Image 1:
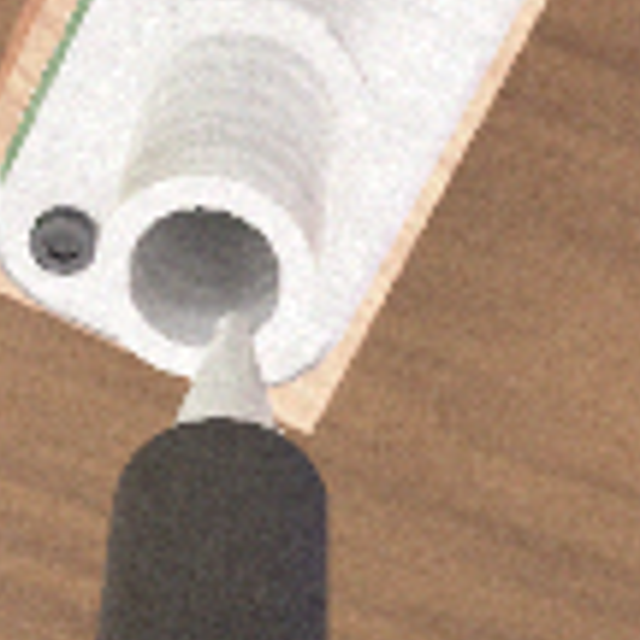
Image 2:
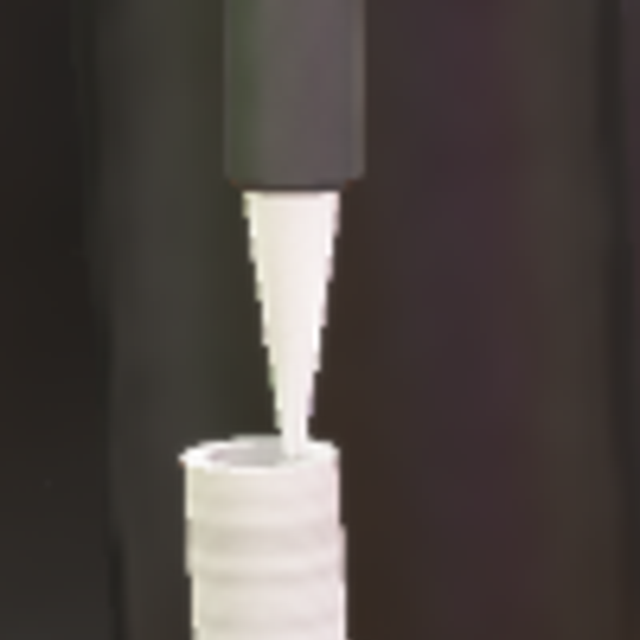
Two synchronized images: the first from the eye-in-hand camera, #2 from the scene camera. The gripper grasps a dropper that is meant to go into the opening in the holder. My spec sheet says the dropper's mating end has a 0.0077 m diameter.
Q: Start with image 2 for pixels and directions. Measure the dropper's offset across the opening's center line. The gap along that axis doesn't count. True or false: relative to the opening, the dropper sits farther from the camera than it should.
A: False
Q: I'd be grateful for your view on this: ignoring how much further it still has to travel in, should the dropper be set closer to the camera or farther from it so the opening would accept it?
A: farther
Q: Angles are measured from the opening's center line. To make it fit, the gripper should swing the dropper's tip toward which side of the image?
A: Right
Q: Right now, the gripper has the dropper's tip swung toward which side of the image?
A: Left
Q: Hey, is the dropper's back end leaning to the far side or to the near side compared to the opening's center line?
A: Far side
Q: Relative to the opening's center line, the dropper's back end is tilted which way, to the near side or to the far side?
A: Far side
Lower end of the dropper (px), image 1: [233, 324]
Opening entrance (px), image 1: [204, 279]
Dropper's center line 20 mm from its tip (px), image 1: [223, 484]
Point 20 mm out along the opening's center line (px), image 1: [168, 436]
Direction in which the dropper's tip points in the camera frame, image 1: [-0.06, -0.50, 0.87]
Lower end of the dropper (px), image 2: [293, 455]
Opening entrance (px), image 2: [259, 454]
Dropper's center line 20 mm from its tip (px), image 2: [292, 214]
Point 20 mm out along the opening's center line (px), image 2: [246, 216]
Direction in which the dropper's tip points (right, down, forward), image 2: [0.04, 0.99, 0.14]
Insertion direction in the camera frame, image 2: [0.10, 0.98, 0.16]
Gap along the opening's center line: 0.2 mm
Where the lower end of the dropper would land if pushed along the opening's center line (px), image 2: [293, 457]
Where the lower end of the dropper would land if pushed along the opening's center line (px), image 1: [233, 323]
